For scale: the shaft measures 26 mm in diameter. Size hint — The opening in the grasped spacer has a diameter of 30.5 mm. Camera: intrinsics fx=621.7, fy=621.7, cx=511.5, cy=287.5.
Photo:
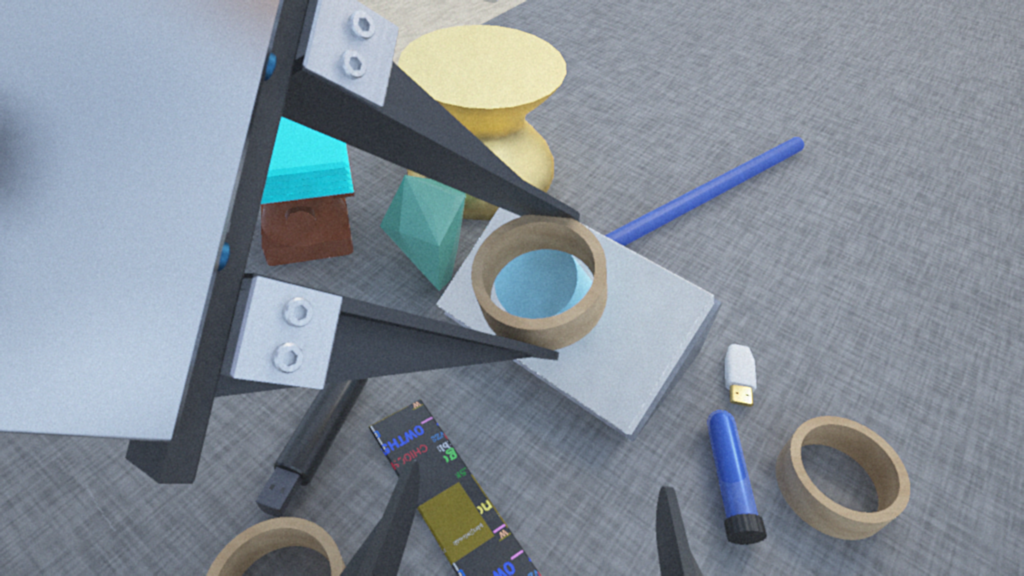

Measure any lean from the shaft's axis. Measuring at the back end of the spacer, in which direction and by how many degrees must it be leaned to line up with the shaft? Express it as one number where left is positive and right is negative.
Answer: +9°
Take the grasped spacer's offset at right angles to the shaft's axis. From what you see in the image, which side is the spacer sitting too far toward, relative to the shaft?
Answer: The right
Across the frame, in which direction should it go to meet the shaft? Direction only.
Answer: left
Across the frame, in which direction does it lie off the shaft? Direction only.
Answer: right
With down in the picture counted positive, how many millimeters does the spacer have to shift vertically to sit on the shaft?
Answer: -6.3 mm
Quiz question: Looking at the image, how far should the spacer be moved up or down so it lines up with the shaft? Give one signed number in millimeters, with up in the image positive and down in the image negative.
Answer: +6.3 mm
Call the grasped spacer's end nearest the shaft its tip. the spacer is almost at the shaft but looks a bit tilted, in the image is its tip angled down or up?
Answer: its tip is angled down.
